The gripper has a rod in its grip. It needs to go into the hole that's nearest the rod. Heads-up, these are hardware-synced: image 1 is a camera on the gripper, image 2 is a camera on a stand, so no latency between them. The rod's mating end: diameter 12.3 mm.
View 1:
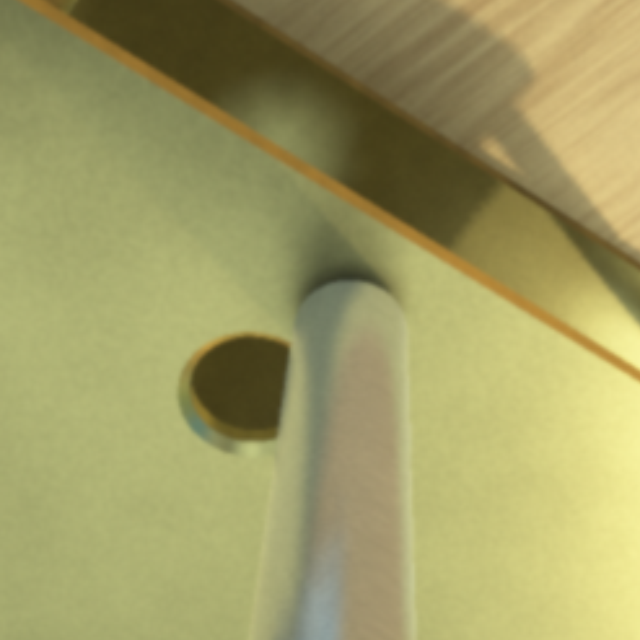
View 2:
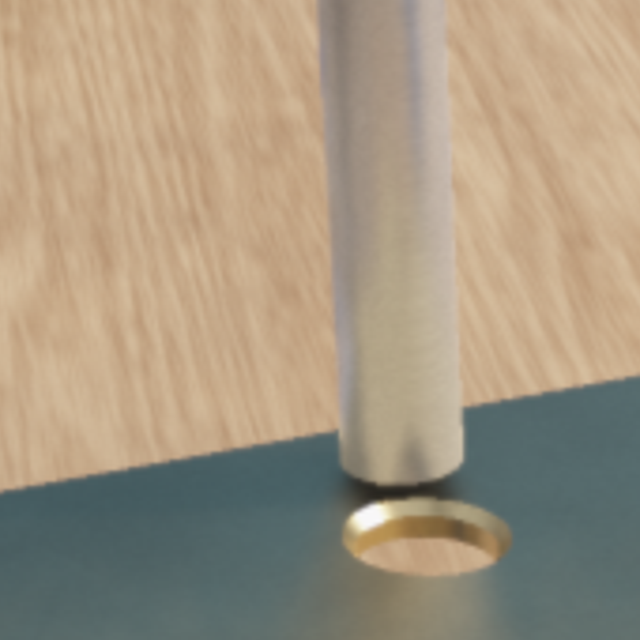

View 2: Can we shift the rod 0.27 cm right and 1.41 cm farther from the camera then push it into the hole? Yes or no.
No. That move goes the wrong way. Swing the rod's tail end 4 degrees right, pivoting on its tip. Move the rod 0.27 cm right and 1.41 cm closer to the camera. Then guide it straight in.
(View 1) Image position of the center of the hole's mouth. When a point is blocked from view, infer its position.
(251, 396)
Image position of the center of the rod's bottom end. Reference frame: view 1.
(350, 332)
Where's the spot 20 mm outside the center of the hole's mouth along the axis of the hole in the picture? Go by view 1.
(239, 506)
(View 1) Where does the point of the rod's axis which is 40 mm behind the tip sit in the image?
(337, 556)
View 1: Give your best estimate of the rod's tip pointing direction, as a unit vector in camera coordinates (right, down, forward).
[0.06, -0.41, 0.91]
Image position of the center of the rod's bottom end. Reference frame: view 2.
(402, 457)
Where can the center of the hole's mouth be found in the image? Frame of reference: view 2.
(427, 536)
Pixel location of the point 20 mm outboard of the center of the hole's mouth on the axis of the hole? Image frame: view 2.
(433, 348)
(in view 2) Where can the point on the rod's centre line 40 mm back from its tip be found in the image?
(384, 80)
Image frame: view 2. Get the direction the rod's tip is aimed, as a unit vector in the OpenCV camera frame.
[0.04, 0.89, 0.46]
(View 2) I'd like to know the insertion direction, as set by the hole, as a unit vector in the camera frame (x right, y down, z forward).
[-0.02, 0.89, 0.46]
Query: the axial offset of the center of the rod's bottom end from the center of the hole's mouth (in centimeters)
0.17 cm
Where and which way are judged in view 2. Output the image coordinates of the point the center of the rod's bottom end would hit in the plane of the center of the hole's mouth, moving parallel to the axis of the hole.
(401, 473)
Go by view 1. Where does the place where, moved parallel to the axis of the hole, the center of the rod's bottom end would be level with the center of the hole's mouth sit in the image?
(350, 324)
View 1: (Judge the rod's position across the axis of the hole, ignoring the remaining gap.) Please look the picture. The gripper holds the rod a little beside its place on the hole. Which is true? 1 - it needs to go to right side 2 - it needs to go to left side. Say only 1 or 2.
2
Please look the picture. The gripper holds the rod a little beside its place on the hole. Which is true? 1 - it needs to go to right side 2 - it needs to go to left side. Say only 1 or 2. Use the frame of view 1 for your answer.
2
